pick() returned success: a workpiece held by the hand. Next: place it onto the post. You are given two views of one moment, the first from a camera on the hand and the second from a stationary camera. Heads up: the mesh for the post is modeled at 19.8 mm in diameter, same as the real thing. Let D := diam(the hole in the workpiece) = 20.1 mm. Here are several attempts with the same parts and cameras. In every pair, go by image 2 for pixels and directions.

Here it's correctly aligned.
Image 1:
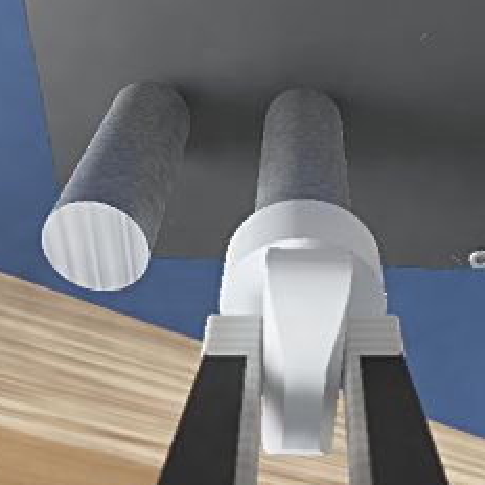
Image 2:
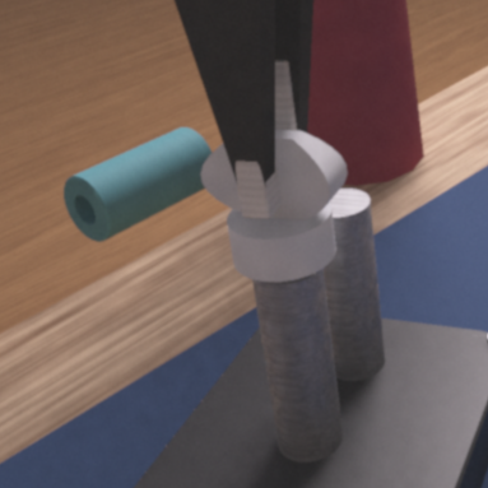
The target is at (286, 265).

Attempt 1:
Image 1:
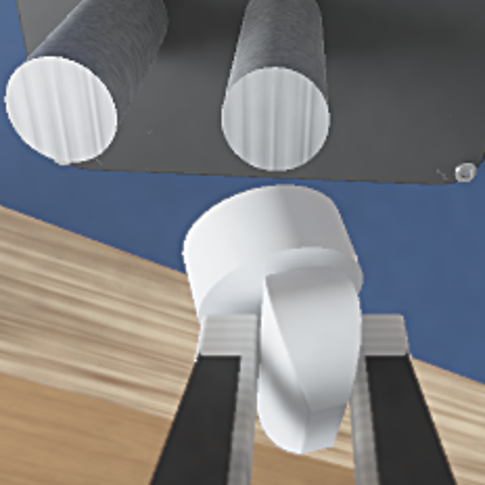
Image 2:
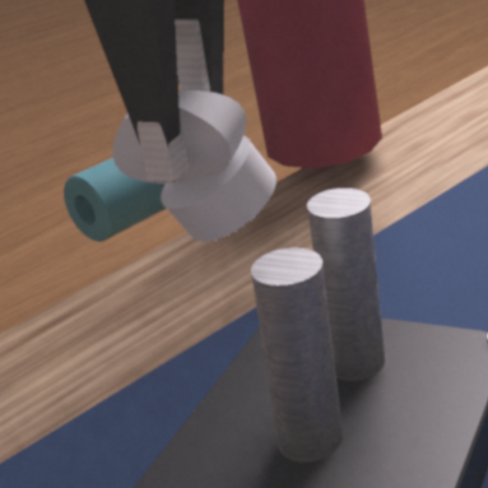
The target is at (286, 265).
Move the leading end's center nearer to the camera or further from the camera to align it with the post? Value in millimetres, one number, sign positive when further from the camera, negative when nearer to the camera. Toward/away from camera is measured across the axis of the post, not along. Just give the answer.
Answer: -8.5
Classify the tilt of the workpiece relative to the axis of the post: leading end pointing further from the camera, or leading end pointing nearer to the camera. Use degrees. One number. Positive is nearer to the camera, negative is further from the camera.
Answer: -5
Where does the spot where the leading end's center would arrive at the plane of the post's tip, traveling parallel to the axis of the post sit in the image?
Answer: (241, 258)

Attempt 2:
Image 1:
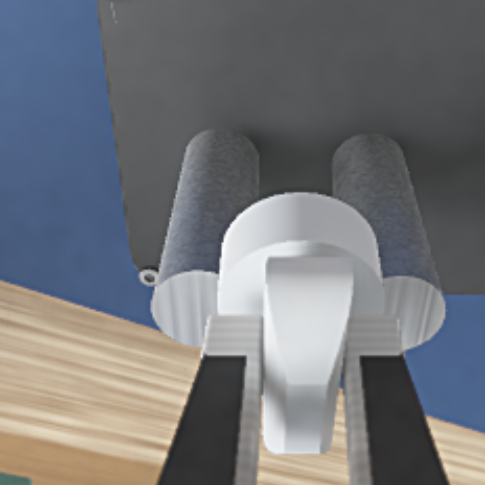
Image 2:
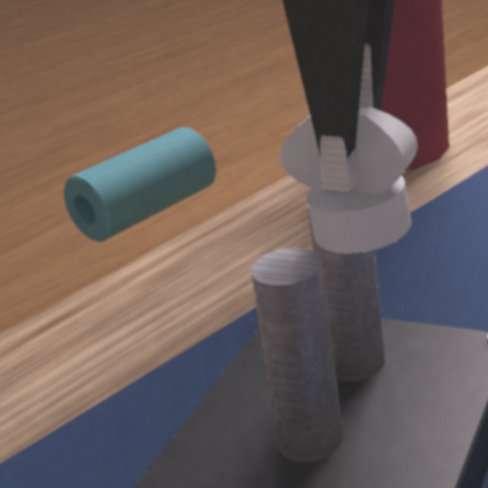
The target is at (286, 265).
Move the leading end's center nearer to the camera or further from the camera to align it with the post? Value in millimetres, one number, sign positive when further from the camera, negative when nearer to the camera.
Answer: -11.3
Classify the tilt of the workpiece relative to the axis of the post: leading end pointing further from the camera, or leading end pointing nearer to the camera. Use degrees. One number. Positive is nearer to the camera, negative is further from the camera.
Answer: 2
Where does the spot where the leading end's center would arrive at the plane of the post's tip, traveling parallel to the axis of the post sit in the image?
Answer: (363, 236)

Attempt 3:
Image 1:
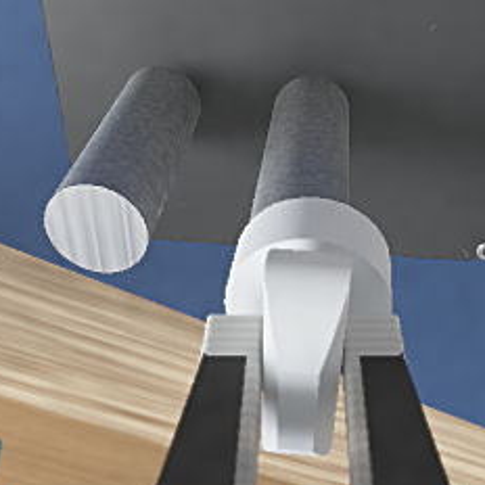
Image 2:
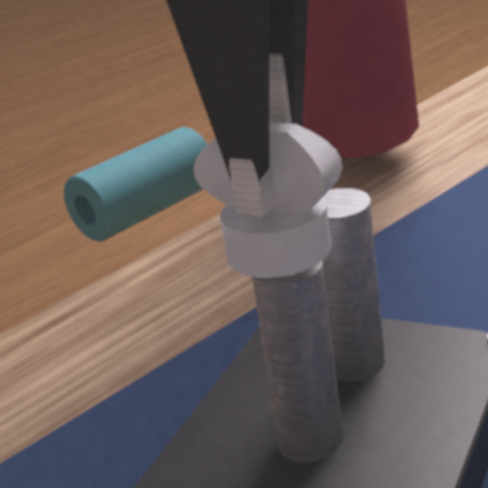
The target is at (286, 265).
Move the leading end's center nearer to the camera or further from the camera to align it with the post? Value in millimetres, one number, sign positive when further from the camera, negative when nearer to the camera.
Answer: 2.8
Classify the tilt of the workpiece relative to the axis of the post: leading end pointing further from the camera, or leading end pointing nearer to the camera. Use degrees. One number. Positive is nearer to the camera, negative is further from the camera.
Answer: 1
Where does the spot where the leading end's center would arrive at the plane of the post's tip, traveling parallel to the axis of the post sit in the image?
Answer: (282, 271)

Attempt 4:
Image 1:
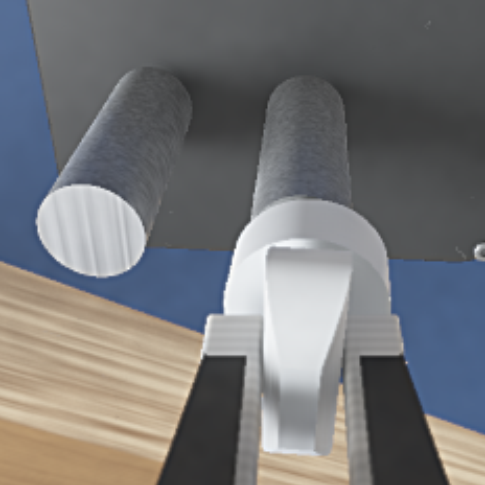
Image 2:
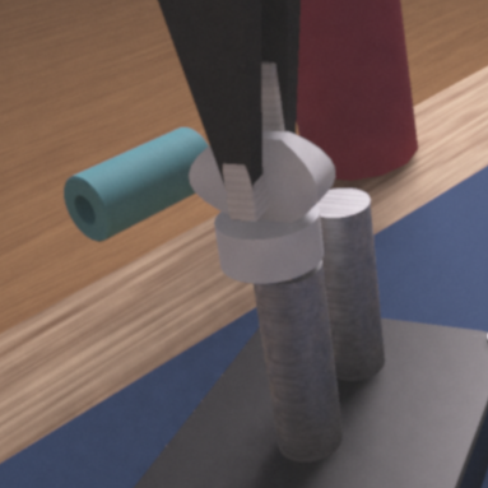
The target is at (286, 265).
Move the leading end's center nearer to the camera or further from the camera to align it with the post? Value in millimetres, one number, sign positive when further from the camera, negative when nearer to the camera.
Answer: 0.2
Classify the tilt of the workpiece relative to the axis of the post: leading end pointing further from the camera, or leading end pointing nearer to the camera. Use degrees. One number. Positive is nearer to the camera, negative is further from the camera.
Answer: 2
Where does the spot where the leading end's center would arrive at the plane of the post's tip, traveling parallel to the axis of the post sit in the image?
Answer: (274, 268)

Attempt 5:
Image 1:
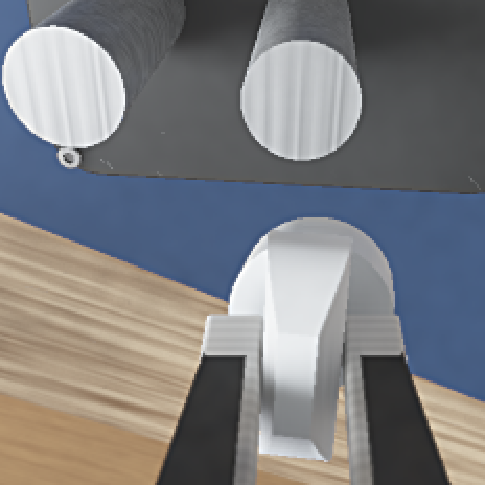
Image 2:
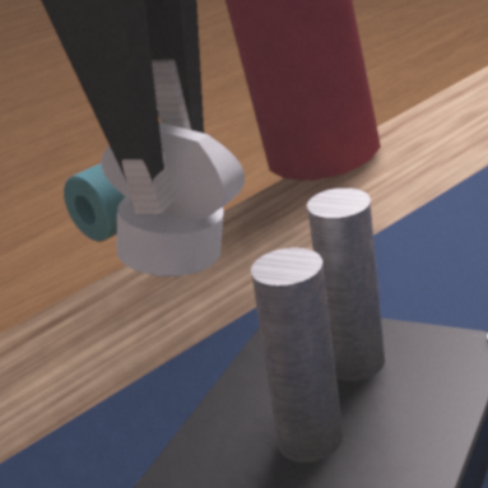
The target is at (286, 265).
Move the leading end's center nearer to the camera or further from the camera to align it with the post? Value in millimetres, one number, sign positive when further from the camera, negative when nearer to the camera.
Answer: -14.3
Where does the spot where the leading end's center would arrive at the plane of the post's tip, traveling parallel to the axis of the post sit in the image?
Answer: (171, 261)
